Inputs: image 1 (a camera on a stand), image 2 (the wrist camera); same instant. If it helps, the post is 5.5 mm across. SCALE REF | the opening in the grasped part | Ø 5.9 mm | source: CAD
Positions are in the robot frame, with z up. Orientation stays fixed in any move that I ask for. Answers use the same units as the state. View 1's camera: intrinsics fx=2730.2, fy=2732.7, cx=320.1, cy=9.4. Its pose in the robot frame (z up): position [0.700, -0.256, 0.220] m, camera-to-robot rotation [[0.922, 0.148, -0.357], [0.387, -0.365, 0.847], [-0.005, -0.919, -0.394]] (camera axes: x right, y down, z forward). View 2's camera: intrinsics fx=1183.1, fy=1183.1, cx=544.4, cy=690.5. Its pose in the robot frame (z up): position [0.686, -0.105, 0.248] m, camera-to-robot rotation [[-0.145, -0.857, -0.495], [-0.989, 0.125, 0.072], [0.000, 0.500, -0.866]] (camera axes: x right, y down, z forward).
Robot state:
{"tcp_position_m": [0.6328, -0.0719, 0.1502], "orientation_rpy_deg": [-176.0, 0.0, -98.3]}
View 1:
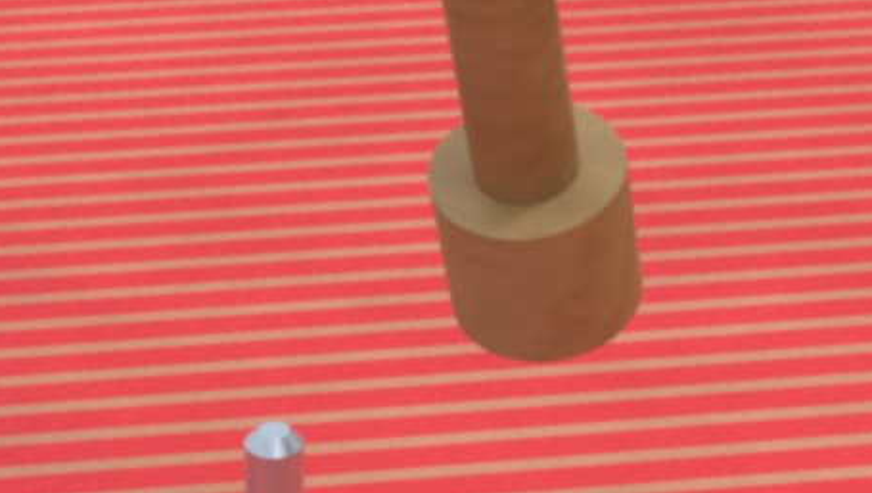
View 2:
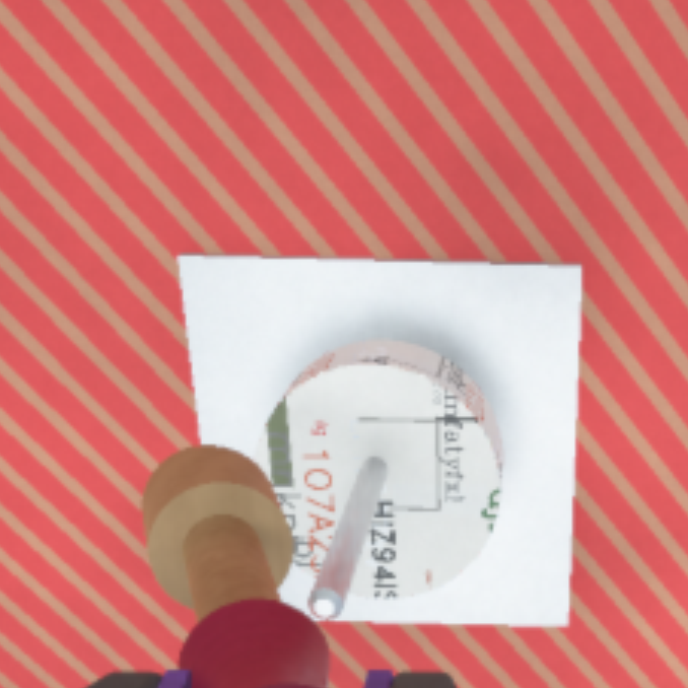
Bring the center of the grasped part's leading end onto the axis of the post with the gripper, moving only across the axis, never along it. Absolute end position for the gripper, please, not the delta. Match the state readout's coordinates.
[0.6093, -0.0789, 0.1502]
